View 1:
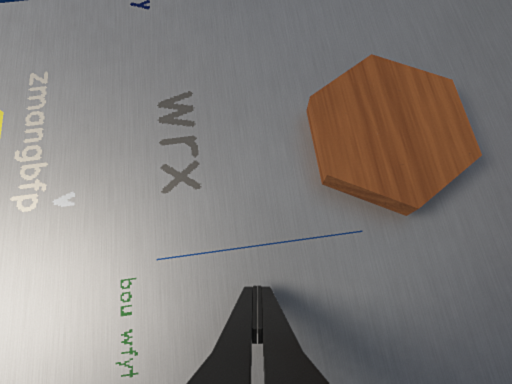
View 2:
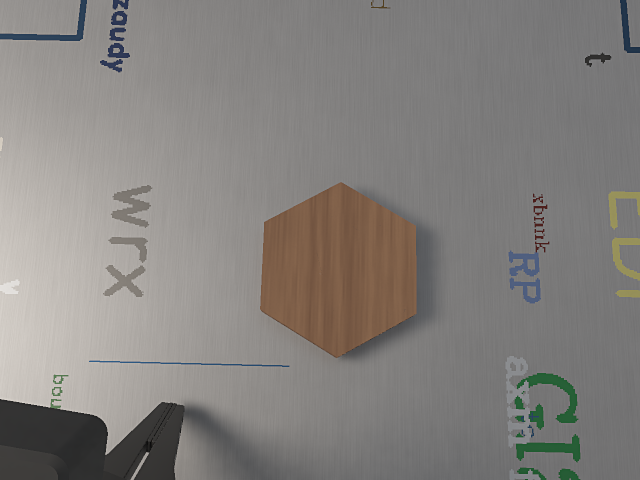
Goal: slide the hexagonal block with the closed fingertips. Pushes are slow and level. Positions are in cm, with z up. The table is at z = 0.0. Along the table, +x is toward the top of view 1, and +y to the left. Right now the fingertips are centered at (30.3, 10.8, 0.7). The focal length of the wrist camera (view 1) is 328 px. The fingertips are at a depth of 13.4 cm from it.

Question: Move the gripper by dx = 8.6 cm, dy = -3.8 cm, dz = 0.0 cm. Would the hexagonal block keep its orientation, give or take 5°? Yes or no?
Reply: No

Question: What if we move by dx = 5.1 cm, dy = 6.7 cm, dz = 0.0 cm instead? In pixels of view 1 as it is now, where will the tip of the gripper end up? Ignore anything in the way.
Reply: (111, 175)
